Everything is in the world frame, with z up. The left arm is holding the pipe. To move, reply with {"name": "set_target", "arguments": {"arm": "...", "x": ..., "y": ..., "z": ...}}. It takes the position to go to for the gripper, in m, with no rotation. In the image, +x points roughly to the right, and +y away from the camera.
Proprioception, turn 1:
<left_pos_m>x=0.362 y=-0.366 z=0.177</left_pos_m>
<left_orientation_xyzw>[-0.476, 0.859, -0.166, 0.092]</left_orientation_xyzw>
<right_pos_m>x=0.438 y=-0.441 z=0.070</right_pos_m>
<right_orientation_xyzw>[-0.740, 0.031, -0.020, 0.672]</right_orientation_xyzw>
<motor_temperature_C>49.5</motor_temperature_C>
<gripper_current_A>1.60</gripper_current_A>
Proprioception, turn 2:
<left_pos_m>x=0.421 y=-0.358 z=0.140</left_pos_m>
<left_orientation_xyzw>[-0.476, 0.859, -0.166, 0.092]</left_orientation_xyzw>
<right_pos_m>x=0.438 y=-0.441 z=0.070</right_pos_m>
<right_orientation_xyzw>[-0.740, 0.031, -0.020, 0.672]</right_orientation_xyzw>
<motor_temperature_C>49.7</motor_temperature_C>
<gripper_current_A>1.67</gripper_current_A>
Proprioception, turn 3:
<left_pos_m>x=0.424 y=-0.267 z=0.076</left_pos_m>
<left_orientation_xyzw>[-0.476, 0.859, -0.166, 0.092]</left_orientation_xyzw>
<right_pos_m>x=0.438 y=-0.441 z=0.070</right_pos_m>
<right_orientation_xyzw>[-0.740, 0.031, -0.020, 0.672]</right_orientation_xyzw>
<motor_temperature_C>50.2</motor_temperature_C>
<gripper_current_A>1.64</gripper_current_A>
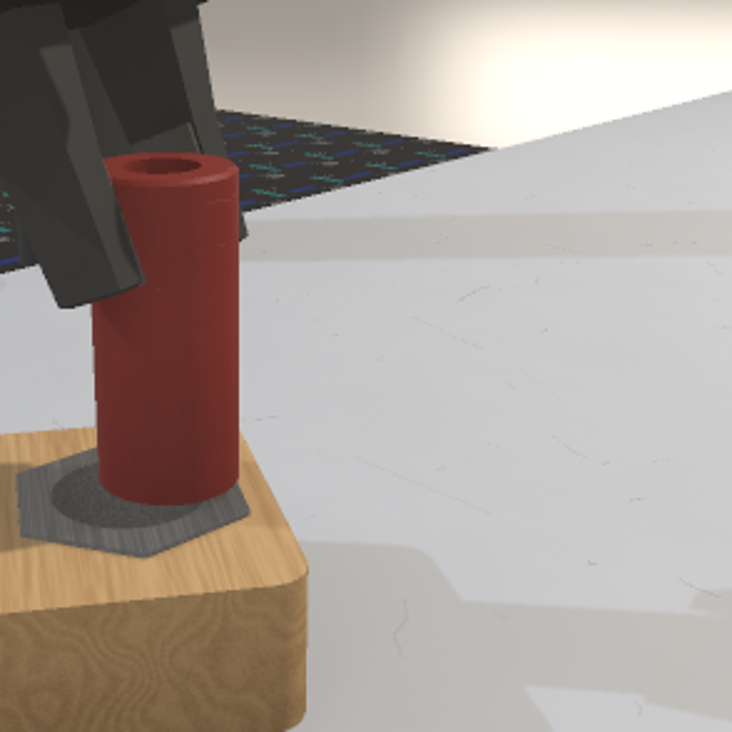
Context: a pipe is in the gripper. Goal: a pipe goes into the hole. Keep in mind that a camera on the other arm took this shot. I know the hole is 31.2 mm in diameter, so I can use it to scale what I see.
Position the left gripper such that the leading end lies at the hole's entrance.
{"name": "set_target", "arguments": {"arm": "left", "x": 0.416, "y": -0.271, "z": 0.074}}
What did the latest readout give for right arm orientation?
[-0.740, 0.031, -0.020, 0.672]
